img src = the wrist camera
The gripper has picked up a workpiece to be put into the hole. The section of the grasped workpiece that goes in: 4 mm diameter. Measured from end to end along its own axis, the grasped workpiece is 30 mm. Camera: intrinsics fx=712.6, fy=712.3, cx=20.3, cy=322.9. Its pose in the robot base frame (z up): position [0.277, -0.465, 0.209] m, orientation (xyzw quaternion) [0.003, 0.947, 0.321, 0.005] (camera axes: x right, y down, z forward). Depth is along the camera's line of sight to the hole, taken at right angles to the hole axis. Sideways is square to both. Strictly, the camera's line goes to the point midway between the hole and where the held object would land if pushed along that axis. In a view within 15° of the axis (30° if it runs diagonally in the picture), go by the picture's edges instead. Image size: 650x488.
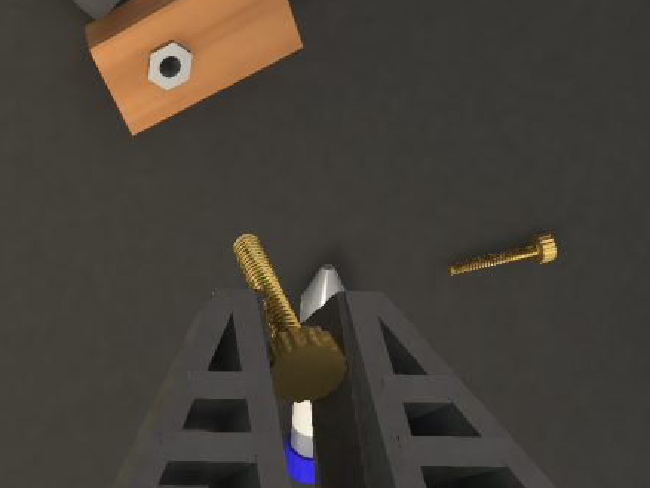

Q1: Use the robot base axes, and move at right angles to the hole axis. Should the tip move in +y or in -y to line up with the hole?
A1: +y
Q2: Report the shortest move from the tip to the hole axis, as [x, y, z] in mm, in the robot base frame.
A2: [-2.6, 1.3, 0.0]
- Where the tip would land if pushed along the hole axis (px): (160,61)
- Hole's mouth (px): (170,67)
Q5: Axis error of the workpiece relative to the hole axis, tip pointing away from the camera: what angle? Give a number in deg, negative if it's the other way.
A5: 0
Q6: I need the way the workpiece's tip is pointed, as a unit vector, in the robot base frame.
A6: [0.00, 0.00, -1.00]
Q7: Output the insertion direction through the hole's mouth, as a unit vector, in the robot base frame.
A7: [0.00, 0.00, -1.00]
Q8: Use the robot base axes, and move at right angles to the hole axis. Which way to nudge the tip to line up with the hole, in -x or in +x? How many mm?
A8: 3 mm -x
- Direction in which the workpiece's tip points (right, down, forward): [0.01, -0.61, 0.80]
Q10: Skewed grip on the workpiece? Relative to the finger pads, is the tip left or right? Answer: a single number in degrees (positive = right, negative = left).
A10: 0
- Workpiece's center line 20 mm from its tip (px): (282,322)
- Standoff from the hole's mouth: 89 mm
